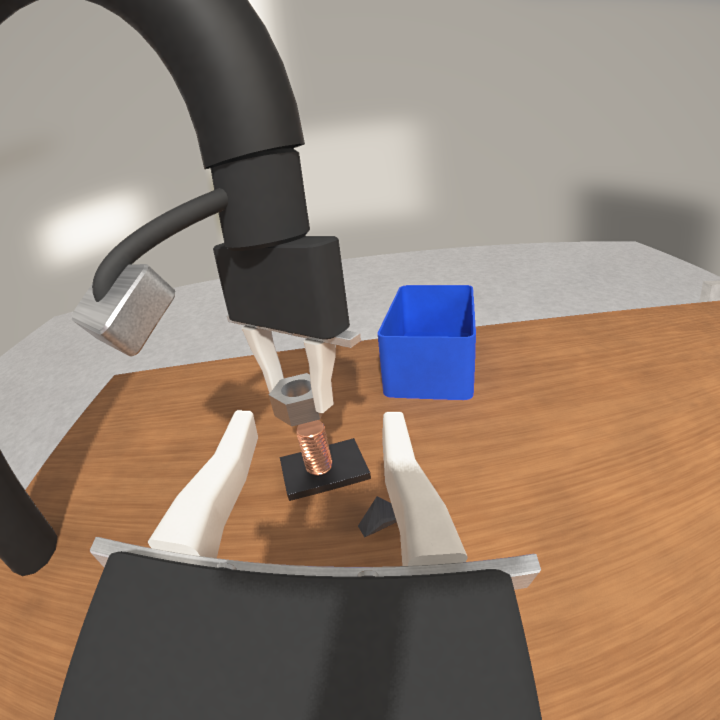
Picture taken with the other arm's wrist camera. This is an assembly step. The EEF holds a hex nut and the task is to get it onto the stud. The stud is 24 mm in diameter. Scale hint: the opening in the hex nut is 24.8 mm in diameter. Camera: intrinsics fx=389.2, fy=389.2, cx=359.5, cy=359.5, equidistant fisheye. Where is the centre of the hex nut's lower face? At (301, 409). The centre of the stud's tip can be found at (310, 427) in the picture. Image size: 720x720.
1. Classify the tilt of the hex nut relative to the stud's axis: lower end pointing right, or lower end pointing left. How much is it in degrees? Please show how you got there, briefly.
Lower end at (301, 409)
20 mm back along its center line: (296, 388)
If it were straight, that would be at (296, 388)
The difference has a component of 0.0 px right
At about 1.3 px/mm, that's 0.0 / 1.3 = 0.0 mm
Its top leans asin(0.0 / 20) = 0° that way
Answer: 0°
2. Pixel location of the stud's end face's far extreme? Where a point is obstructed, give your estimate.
(308, 419)
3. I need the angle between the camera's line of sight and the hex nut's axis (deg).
56°
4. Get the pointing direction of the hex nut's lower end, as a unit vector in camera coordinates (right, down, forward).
[0.11, 0.88, 0.47]
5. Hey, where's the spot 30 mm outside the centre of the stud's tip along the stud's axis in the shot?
(303, 396)
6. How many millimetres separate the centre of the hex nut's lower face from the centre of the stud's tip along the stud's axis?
16.3 mm
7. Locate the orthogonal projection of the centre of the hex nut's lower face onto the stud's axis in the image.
(306, 411)
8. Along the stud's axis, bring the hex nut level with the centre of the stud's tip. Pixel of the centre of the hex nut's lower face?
(305, 425)
